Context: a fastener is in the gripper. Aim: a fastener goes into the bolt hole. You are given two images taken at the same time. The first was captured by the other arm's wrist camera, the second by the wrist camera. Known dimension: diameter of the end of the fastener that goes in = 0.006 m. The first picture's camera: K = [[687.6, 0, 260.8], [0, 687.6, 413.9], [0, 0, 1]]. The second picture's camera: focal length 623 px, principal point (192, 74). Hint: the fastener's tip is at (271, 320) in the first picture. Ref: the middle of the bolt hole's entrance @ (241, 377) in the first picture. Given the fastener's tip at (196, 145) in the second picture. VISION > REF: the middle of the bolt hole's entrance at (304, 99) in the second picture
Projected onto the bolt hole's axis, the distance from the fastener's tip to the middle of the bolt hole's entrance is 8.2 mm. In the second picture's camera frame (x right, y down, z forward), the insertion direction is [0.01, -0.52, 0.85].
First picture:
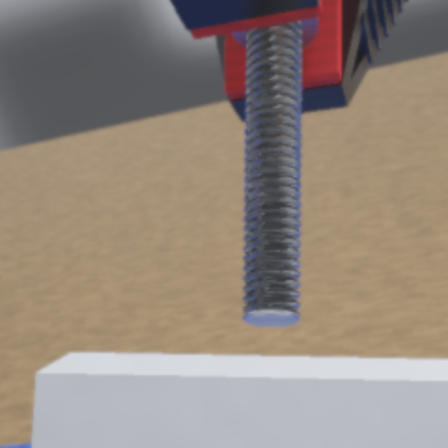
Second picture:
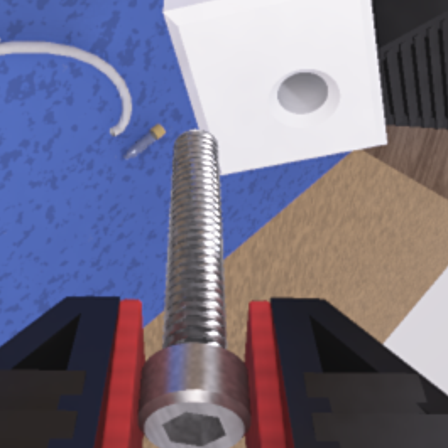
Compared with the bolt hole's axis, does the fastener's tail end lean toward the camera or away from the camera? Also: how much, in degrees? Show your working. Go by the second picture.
Tip at (196, 145)
30 mm back along its center line: (194, 359)
If it were straight, that would be at (195, 356)
The difference has a component of 3.0 px away from the camera
At about 7.0 px/mm, that's 3.0 / 7.0 = 0.4 mm
Its tail end leans asin(0.4 / 30) = 1° that way, so its tip points toward the camera
Answer: 1 degree away
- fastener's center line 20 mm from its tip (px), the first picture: (273, 131)
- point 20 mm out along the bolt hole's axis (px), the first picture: (248, 132)
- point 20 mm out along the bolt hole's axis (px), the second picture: (330, 198)
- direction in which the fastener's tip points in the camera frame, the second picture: [0.01, -0.54, 0.84]
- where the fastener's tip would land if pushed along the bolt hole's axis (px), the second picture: (196, 109)
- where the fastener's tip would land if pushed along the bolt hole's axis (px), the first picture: (269, 401)
